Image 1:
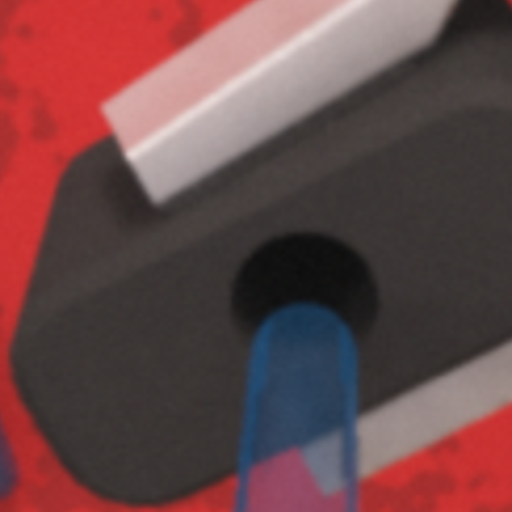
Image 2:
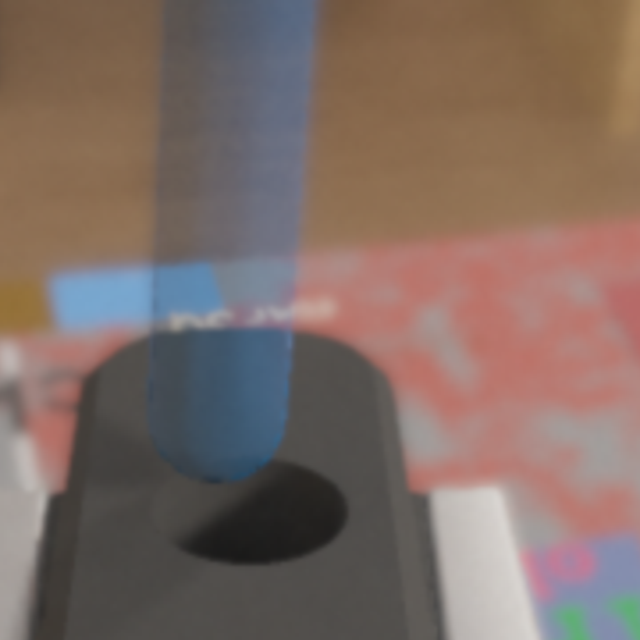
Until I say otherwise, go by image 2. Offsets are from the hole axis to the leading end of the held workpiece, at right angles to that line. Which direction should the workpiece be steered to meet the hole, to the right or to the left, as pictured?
It should be steered to the right.
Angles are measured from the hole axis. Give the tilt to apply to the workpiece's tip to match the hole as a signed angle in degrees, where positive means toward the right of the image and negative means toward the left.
+3°
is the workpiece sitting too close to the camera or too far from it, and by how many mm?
too far from the camera, 1.2 mm
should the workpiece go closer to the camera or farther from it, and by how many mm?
closer to the camera, 1.2 mm
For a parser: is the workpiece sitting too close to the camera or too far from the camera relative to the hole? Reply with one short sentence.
It is too far from the camera.
